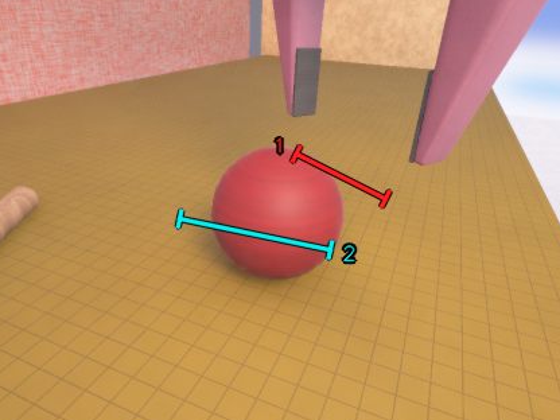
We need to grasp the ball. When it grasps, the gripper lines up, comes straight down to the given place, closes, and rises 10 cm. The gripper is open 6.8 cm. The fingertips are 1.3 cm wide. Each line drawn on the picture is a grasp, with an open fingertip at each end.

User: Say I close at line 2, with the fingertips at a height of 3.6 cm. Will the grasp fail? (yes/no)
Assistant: yes
